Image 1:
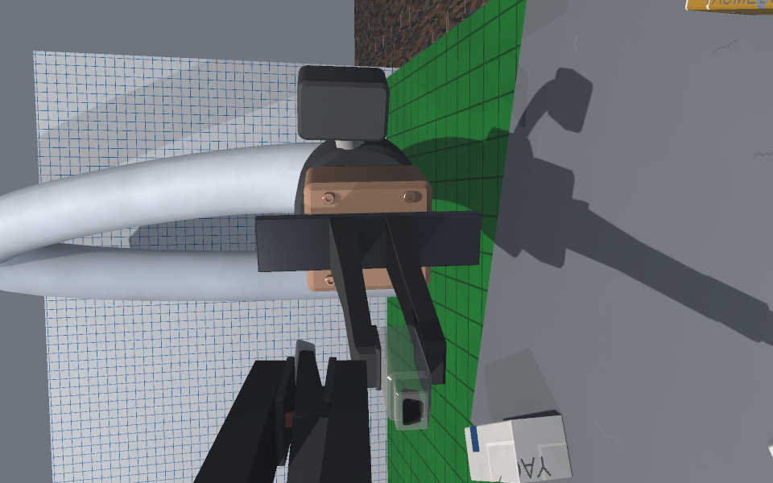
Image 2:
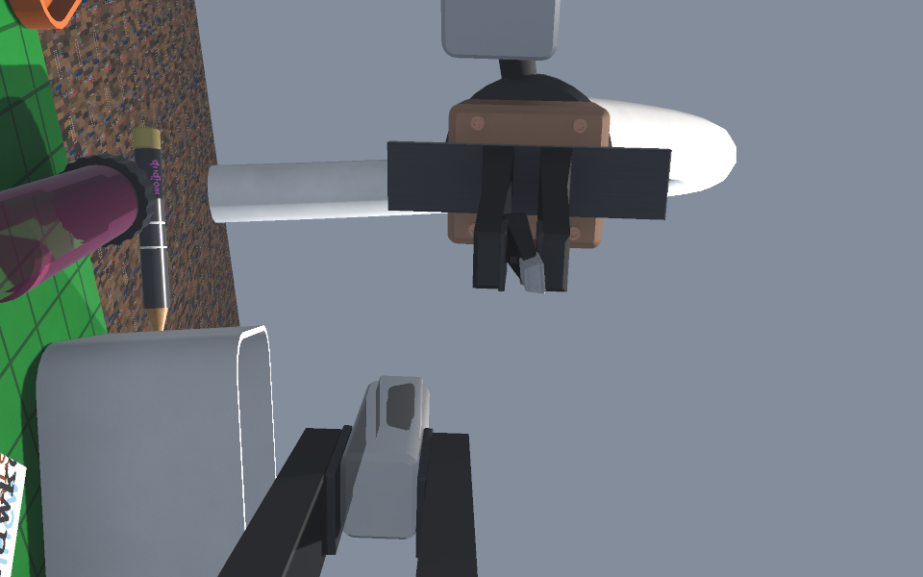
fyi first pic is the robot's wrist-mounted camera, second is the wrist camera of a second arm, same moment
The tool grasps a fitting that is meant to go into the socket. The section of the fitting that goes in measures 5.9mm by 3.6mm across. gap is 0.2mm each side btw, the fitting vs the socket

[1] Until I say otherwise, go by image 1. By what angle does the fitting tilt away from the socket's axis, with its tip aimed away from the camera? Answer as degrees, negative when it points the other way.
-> 2
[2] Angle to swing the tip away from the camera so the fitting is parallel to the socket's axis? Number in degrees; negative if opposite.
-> -2
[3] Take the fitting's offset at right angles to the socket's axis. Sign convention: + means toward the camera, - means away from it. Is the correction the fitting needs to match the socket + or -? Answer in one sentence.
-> The correction is -.
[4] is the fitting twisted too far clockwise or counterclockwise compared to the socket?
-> clockwise
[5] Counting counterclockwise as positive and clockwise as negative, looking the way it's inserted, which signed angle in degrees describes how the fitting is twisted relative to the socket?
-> -8°
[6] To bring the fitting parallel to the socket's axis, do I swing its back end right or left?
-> Left
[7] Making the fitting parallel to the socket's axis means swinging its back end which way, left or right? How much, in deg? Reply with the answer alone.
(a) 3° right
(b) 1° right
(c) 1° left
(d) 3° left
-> d
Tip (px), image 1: (304, 353)
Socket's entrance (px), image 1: (412, 411)
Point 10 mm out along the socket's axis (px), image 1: (419, 437)
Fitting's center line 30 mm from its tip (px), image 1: (307, 436)
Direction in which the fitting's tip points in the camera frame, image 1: [-0.14, -0.25, 0.96]
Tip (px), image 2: (534, 279)
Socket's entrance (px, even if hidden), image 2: (401, 401)
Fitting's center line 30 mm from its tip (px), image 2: (518, 241)
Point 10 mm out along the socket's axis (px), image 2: (406, 380)
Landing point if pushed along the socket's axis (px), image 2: (539, 293)
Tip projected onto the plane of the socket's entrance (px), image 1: (305, 332)
